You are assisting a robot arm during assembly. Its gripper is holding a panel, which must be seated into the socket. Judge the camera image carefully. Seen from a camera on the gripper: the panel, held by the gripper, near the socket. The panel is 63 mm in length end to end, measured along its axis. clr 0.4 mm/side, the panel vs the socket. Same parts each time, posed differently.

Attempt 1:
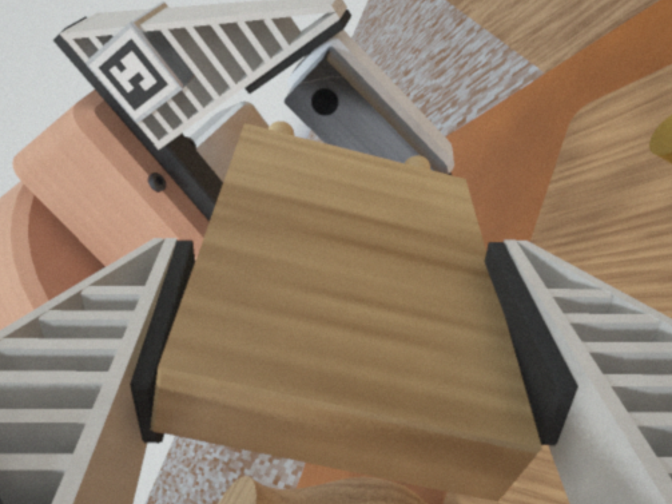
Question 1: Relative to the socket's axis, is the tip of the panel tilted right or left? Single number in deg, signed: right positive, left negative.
-5

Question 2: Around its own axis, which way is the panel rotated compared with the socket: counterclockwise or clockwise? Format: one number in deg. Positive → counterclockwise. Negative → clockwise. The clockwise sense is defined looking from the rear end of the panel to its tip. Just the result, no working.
29

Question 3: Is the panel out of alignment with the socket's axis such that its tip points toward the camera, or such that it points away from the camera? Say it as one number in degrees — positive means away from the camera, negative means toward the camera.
-4

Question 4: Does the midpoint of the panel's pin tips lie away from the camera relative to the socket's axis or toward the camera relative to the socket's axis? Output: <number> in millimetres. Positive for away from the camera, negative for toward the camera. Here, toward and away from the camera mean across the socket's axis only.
-4.9

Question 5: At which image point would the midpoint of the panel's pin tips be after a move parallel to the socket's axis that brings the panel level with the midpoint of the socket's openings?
(356, 119)

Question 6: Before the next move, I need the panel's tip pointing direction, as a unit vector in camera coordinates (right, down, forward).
[0.07, -0.62, 0.79]

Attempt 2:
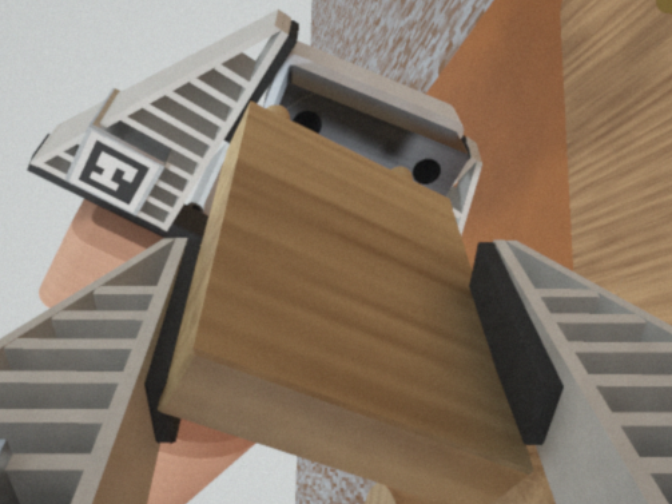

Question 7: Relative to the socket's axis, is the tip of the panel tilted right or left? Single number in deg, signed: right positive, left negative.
1

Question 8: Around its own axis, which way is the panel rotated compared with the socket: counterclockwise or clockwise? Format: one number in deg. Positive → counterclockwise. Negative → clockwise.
-5

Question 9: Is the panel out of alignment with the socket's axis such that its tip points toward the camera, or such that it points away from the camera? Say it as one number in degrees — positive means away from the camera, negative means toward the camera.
-2

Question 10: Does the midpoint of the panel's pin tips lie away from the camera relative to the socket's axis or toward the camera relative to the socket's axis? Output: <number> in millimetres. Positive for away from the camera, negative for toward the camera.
-4.0

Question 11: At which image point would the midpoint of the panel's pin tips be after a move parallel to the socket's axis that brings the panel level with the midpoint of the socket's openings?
(338, 133)

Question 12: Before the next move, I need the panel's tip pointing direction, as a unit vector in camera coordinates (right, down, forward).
[0.03, -0.62, 0.78]

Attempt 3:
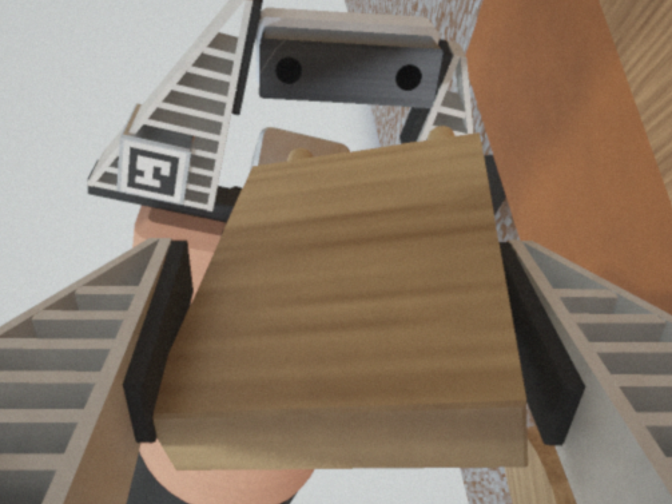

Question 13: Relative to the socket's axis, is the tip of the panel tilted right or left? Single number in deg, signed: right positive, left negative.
9

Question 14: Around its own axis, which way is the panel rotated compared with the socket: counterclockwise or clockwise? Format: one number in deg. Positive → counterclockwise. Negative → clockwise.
17

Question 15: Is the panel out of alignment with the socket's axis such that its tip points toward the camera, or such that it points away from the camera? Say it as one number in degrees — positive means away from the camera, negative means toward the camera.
-2

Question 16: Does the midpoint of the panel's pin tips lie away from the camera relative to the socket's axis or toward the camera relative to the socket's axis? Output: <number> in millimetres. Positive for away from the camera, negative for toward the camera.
5.8

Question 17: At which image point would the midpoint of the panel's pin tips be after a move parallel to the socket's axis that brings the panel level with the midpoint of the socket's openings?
(358, 99)

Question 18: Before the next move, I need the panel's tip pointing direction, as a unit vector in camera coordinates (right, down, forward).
[0.15, -0.62, 0.77]
